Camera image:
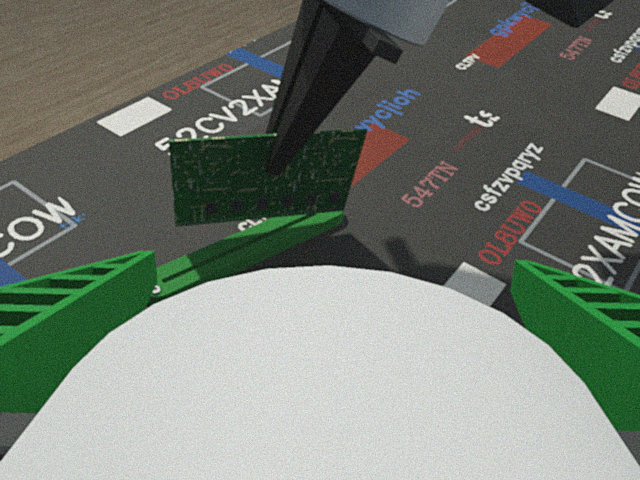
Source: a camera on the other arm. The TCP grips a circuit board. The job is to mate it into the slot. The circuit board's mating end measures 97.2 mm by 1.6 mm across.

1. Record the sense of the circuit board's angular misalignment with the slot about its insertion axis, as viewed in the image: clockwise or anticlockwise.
clockwise
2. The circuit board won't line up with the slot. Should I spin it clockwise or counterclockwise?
Spin it 22° counterclockwise.
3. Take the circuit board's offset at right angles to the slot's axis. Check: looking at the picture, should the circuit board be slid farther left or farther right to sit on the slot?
Farther left
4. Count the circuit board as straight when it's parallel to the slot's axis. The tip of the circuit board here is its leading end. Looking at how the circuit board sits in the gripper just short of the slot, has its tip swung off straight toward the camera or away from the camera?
Its tip has swung 11° away from the camera.
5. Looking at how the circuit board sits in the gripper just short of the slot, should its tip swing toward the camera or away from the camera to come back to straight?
Its tip should swing 11° toward the camera.
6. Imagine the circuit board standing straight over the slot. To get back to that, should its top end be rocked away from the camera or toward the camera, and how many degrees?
Away from the camera, 11 degrees.
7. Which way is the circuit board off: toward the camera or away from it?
Away from the camera, 13.4 mm.
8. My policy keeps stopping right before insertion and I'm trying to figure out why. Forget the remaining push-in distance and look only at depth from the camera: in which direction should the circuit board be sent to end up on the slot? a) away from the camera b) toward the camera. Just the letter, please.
b
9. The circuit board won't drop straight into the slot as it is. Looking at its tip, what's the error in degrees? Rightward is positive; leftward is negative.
-5°
